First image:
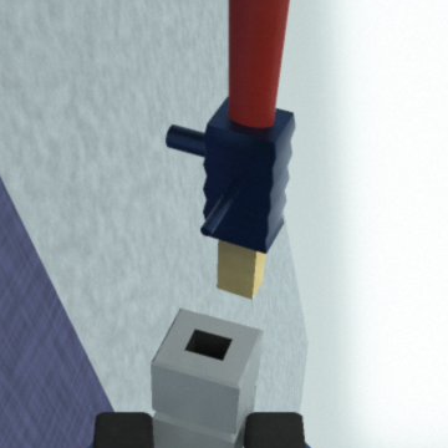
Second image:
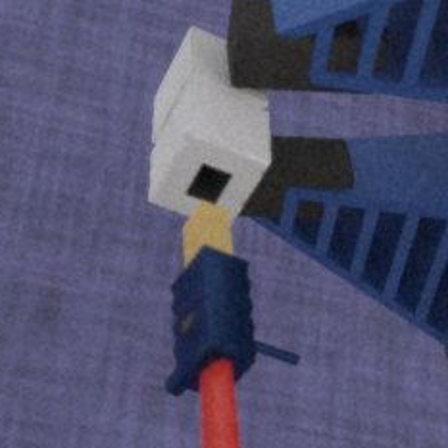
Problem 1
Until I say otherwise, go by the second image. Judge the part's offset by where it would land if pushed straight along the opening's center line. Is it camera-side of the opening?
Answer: Yes.
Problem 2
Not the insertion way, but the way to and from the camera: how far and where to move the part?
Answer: 3.5 mm farther from the camera
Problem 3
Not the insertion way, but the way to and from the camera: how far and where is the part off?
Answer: 3.5 mm too close to the camera
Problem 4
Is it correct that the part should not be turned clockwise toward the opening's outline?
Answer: Yes
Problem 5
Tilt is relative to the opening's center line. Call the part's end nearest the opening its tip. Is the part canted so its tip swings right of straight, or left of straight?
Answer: Left
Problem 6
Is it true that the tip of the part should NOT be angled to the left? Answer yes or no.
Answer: yes
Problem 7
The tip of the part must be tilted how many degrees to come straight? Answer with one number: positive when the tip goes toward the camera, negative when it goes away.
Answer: -2°
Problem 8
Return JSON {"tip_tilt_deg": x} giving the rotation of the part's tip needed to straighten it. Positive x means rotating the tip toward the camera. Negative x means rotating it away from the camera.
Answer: {"tip_tilt_deg": -2}
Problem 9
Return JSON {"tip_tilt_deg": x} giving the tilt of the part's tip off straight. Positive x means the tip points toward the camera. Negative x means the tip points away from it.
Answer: {"tip_tilt_deg": 2}
